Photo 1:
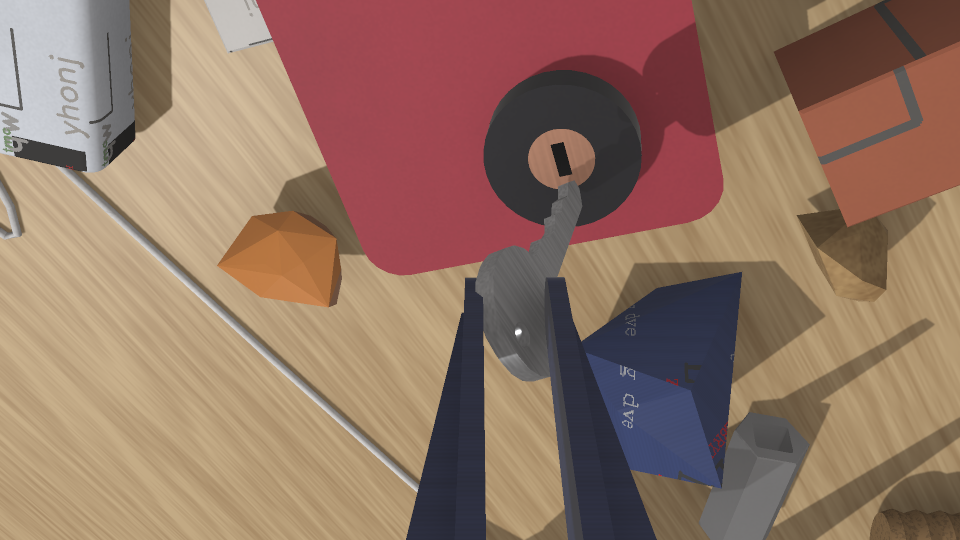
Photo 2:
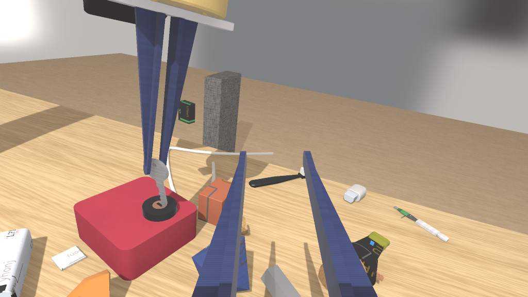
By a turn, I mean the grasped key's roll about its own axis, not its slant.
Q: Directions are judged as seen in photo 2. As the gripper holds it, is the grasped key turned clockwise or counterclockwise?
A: Counterclockwise
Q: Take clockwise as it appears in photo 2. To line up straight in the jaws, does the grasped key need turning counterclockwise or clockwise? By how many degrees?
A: 32.6 degrees clockwise
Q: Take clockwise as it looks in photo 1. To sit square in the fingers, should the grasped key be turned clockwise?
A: Yes
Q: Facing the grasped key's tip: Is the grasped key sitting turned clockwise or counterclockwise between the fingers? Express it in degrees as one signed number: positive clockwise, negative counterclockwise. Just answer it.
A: 32.6
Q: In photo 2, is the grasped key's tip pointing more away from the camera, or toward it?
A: Away
